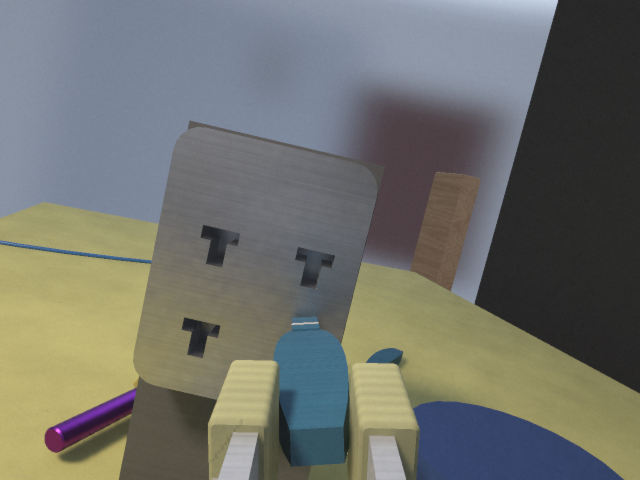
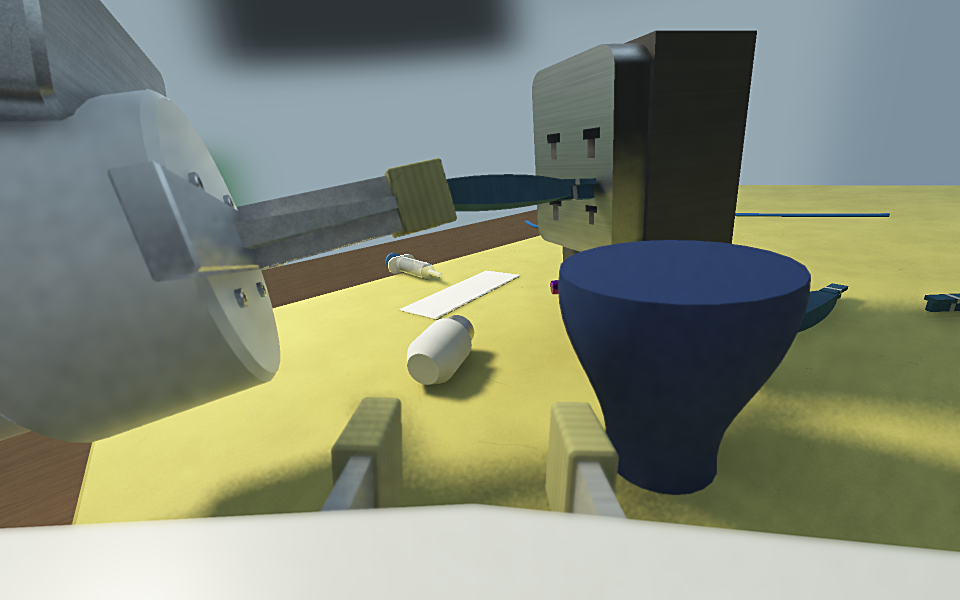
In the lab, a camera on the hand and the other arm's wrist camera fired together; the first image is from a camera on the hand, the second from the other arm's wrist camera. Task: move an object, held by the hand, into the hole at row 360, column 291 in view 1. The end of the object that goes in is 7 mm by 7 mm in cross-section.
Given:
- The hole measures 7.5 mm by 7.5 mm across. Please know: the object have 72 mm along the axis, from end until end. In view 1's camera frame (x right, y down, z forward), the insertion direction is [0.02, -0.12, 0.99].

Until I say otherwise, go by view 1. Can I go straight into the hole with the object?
No. Swing the object's tail end 3.2 degrees left and 5.0 degrees away from the camera, pivoting on its leading end. Turn it 15.2 degrees clockwise, as seen from its tail end. Move the object 2.2 mm left and 10.1 mm away from the camera. Then guide it straight in.
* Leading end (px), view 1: (304, 329)
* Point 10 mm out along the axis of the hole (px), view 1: (288, 373)
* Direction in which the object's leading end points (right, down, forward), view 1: [-0.05, -0.04, 1.00]
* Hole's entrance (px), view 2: (591, 215)
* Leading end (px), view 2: (591, 189)
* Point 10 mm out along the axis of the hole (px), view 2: (569, 218)
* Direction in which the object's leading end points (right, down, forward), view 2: [0.91, -0.14, 0.39]
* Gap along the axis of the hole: 1.2 mm
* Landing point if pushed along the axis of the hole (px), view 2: (594, 189)
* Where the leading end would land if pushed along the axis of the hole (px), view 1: (305, 327)
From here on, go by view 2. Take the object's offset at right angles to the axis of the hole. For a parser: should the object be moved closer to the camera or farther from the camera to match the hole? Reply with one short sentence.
It should be moved farther from the camera.
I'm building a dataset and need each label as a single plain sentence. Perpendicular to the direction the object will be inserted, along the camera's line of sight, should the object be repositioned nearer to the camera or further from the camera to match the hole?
It should be repositioned further from the camera.
